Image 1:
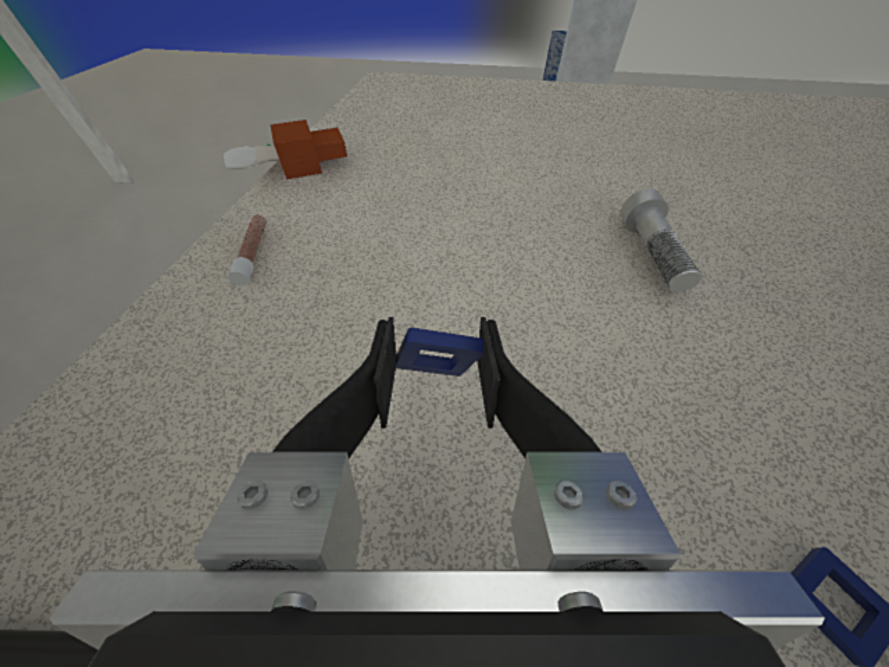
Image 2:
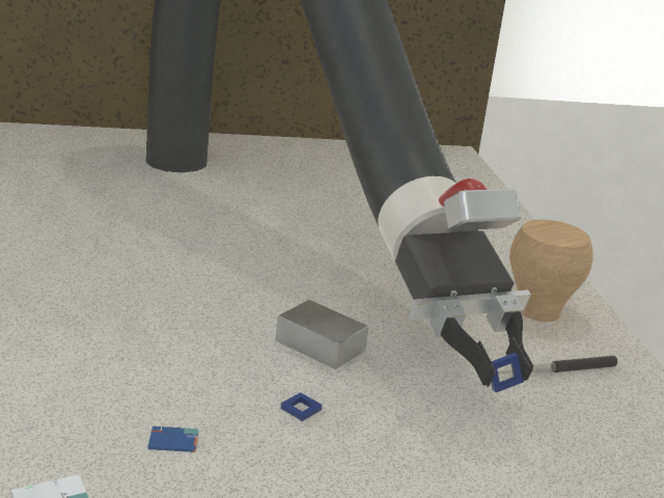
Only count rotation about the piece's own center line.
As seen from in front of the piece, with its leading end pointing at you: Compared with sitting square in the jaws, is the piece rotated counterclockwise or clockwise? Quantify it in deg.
Counterclockwise, 15.3°
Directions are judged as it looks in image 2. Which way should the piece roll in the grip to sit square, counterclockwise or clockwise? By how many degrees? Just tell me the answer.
Clockwise, 15.3°
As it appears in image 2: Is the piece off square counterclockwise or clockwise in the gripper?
Counterclockwise
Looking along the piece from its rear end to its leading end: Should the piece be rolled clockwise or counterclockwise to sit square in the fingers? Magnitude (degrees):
Counterclockwise, 15.3°
